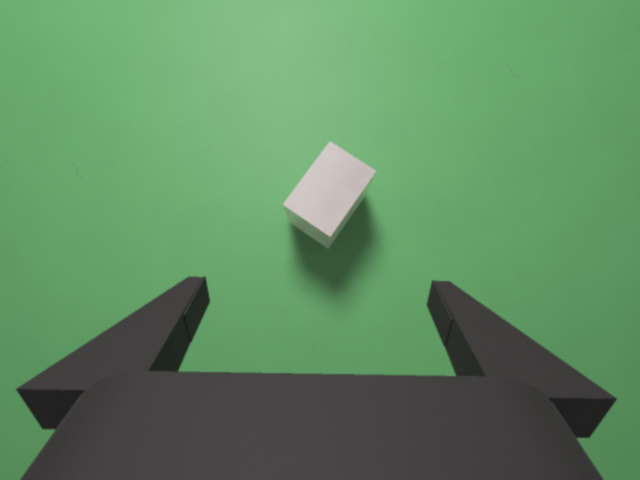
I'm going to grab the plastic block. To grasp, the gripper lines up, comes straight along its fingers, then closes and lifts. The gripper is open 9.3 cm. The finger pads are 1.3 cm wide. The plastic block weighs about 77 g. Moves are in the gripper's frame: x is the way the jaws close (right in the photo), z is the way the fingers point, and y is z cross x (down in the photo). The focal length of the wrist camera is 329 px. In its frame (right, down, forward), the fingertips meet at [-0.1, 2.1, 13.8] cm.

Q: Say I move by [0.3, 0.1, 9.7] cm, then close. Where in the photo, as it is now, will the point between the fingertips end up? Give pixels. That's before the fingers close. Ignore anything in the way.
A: [325, 203]

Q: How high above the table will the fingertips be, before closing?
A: 2.9 cm

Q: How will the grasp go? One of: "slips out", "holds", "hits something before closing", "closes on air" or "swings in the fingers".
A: holds
